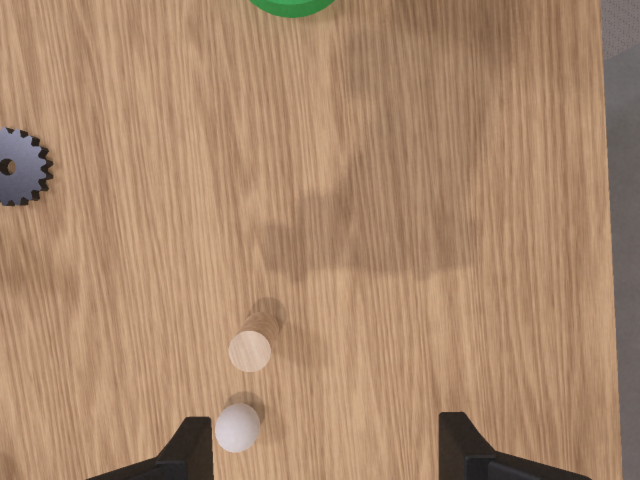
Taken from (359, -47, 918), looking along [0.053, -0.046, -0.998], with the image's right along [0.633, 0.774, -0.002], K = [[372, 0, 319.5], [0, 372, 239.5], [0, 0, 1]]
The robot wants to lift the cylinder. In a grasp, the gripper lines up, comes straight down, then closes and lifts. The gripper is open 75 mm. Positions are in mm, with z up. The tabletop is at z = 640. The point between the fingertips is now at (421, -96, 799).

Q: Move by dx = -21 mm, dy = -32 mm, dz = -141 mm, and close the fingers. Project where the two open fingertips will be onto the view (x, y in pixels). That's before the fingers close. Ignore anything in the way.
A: (216, 332) and (321, 330)

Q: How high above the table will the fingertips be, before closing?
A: 18 mm

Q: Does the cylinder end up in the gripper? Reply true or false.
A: true
